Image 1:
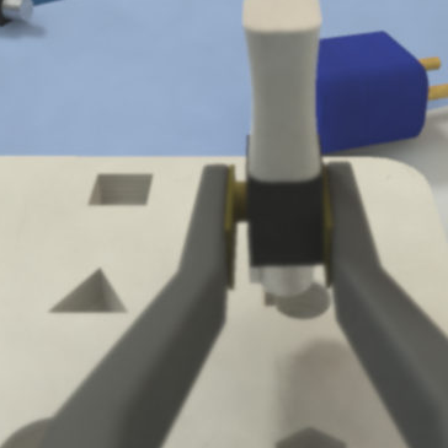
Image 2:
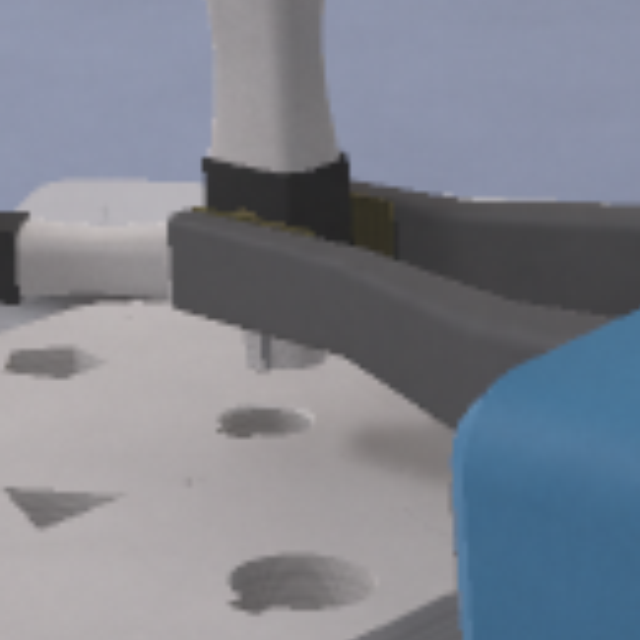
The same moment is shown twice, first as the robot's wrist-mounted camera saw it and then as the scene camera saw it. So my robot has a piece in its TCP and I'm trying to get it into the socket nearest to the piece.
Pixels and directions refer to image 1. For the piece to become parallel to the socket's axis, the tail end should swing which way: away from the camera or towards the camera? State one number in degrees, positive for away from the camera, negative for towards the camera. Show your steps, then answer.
Lower end at (286, 278)
50 mm back along its center line: (281, 13)
If it were straight, that would be at (292, 12)
The difference has a component of 1.0 px towards the camera
At about 2.56 px/mm, that's 1.0 / 2.56 = 0.4 mm
Its tail end leans asin(0.4 / 50) = 0° that way
Final answer: 0
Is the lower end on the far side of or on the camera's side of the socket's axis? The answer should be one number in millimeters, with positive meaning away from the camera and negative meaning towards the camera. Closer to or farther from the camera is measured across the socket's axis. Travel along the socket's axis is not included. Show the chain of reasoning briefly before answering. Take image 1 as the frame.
Image 1: lower end at (286, 278), socket at (302, 297)
Image 2: lower end at (287, 357), socket at (267, 419)
Let g be the gap along the axis, d the offset away from image 1's camera, and s the offset to the right in image 1
s ≈ -3.0 mm
In image 1 it looks 3.2 mm out along the axis: 0.75 g + 0.66 d + 0.01 s = 3.2
In image 2 it looks 2.9 mm across the axis (right is positive): -0.74 d + 0.67 s = 2.9
Solving: g = 10.1 mm, d = -6.6 mm
Final answer: -6.6
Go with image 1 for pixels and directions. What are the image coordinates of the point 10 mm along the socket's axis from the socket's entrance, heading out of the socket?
(303, 255)
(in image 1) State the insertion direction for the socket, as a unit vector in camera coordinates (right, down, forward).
[-0.01, 0.86, 0.51]
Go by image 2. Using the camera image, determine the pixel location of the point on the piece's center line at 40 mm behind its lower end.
(267, 42)
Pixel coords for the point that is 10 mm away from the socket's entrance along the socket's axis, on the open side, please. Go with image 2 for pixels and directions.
(263, 342)
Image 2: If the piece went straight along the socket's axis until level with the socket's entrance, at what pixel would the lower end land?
(291, 437)
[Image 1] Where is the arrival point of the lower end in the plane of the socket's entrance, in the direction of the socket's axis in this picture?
(285, 321)
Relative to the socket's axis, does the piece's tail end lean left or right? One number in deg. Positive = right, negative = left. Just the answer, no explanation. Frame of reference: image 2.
-1
